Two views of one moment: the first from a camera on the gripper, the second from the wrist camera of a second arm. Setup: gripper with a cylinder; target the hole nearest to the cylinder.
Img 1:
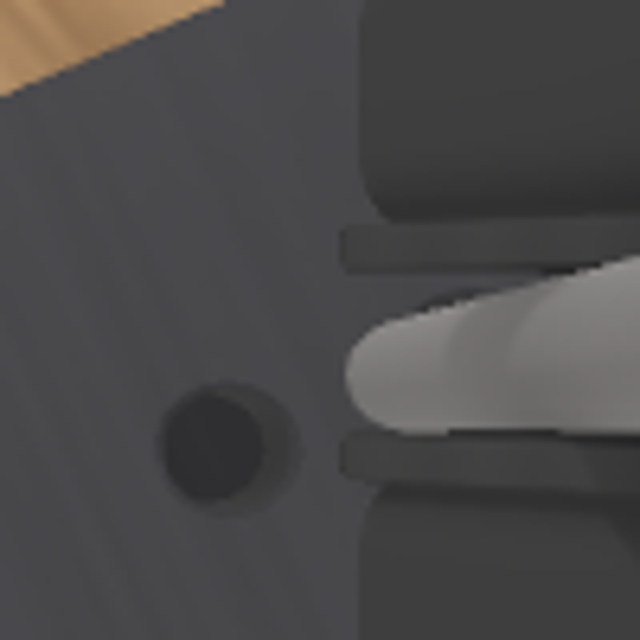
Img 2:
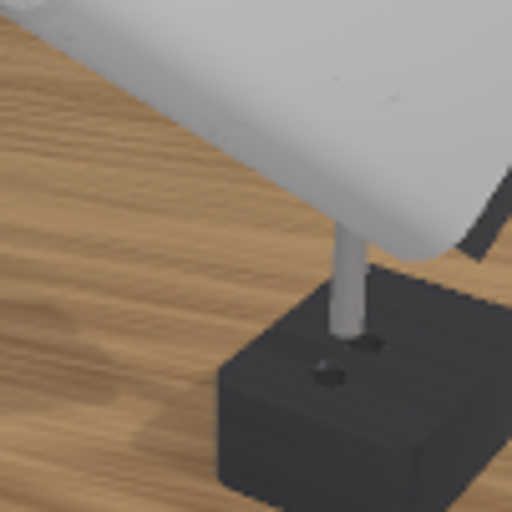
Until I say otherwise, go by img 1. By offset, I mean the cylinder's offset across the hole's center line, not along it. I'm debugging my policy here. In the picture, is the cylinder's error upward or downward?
Downward
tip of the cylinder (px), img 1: (408, 375)
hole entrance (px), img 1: (469, 358)
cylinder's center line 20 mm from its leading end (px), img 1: (506, 362)
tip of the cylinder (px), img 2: (346, 328)
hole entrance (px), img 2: (329, 374)
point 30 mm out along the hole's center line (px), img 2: (339, 154)
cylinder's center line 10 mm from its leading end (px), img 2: (350, 257)
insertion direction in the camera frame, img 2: [-0.01, 0.85, 0.53]
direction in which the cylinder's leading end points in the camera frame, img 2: [-0.01, 0.84, 0.54]
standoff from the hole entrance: 5 mm
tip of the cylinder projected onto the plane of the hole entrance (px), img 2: (344, 365)
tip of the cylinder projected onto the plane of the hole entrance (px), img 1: (387, 377)

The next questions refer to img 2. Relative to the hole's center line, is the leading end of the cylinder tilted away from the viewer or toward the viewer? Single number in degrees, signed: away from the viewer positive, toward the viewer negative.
0.1
